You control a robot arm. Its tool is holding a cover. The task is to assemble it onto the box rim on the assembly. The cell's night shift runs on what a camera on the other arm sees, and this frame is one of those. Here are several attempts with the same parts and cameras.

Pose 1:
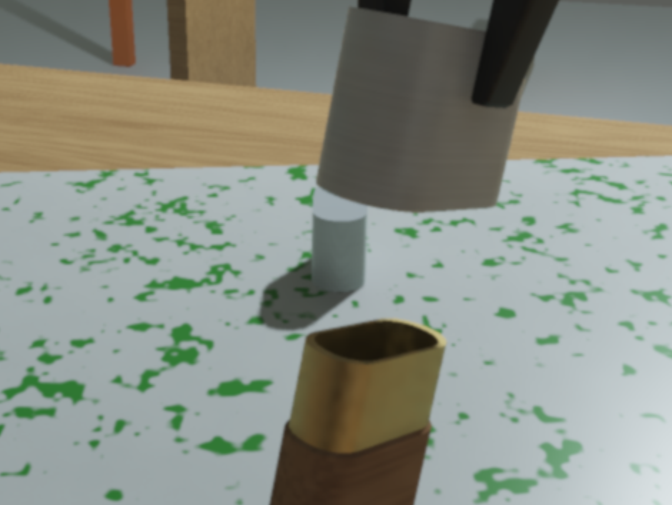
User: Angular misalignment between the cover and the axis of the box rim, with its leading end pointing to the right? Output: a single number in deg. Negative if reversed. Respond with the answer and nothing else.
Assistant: 0
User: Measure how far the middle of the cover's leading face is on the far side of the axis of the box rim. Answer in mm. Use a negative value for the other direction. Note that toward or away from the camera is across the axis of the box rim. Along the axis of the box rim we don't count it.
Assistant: 0
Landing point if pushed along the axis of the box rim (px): (378, 339)

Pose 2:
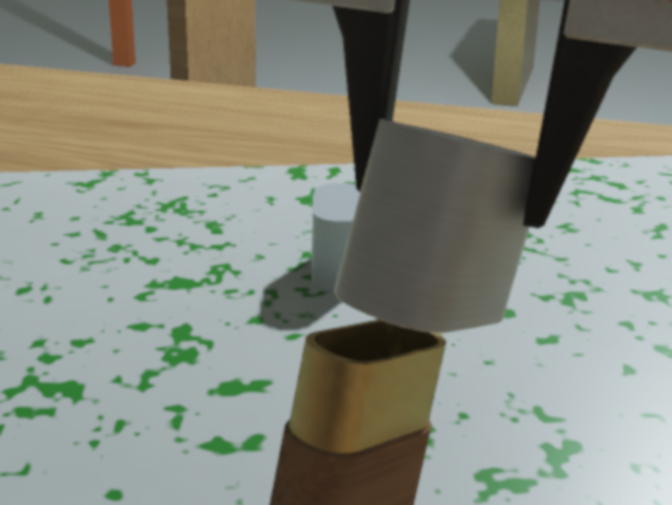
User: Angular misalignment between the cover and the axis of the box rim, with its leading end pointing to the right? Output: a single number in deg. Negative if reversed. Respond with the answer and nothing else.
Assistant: -3
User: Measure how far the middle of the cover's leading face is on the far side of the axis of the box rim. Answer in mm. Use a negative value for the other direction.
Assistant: -3
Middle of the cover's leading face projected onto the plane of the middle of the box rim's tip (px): (410, 354)

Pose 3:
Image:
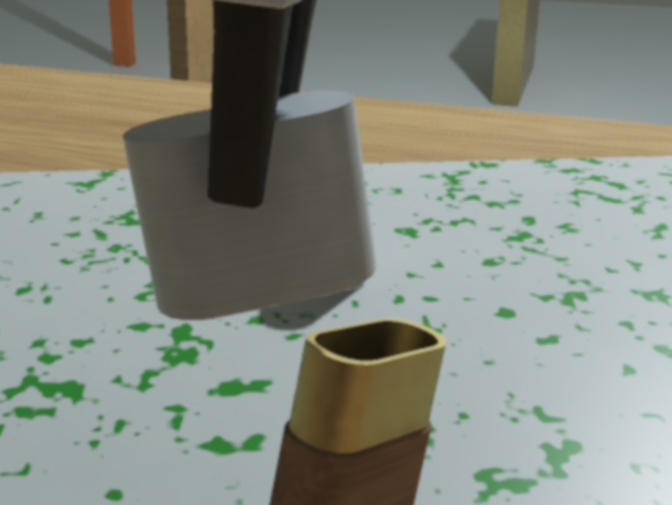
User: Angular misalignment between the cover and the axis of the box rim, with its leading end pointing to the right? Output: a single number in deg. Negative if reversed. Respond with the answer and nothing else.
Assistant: 18
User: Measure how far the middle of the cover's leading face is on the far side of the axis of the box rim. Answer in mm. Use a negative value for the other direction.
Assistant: -7
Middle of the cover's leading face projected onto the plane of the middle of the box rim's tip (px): (258, 330)

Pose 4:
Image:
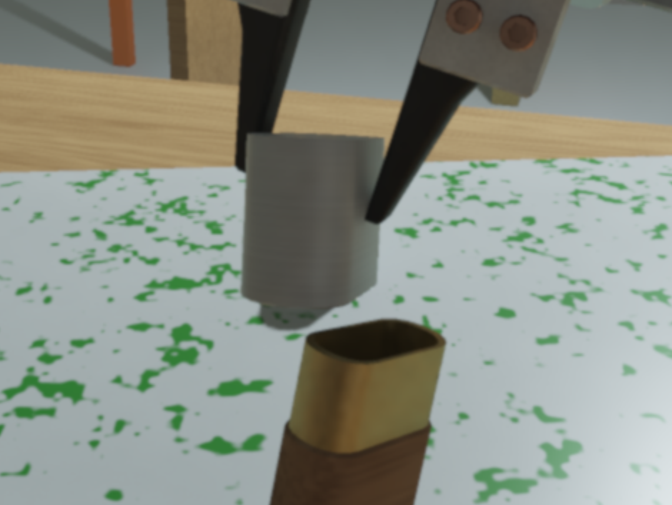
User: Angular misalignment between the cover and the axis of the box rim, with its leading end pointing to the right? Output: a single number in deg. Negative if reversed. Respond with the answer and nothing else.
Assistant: 8
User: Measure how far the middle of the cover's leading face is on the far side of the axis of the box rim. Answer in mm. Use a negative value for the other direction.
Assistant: 11
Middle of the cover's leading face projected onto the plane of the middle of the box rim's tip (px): (309, 301)
